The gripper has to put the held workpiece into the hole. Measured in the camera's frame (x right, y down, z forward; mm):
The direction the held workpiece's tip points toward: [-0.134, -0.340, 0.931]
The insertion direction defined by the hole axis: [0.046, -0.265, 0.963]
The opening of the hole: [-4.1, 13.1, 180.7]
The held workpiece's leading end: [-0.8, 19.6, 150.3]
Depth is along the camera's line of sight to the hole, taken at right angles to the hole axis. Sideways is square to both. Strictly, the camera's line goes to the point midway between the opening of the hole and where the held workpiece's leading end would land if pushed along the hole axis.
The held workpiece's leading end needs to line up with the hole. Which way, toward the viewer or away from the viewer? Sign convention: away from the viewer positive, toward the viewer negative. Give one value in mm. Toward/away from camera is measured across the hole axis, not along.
2

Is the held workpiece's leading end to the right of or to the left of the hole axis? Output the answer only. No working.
right

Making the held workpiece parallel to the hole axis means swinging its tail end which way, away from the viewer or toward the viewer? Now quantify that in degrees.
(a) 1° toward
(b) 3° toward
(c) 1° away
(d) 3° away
b

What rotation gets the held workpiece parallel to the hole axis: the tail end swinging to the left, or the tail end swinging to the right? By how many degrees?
11° left
